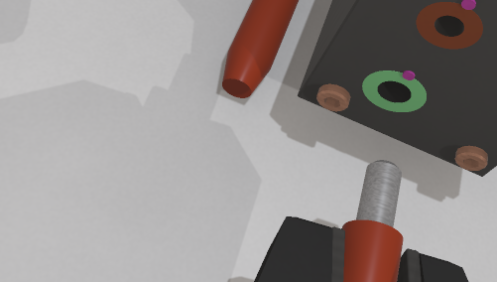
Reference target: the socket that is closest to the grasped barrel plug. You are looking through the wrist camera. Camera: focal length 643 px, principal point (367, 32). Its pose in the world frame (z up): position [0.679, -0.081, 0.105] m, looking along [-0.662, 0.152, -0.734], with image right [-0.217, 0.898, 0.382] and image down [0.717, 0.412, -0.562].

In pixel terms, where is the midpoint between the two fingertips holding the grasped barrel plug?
(367, 251)

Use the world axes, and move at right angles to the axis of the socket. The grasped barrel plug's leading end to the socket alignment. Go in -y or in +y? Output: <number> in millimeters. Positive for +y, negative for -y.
-1.3

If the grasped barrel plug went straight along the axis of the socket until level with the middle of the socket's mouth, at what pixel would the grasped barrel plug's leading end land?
(402, 93)

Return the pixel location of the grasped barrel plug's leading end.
(385, 166)

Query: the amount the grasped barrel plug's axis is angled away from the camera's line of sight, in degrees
61

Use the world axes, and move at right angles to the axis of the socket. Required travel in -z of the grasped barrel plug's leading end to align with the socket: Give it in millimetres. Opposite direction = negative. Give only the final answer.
0.5

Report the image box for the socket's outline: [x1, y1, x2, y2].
[377, 80, 411, 102]

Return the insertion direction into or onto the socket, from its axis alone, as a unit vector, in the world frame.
[-1.00, 0.00, 0.00]

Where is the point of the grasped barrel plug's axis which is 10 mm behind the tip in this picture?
(373, 227)

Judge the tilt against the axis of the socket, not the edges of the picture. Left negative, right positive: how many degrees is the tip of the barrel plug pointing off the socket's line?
-2°

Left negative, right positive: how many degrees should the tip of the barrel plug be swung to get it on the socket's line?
2°

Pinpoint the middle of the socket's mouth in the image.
(394, 92)

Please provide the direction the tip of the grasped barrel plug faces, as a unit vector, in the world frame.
[-1.00, -0.05, 0.02]

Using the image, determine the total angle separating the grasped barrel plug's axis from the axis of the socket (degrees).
3
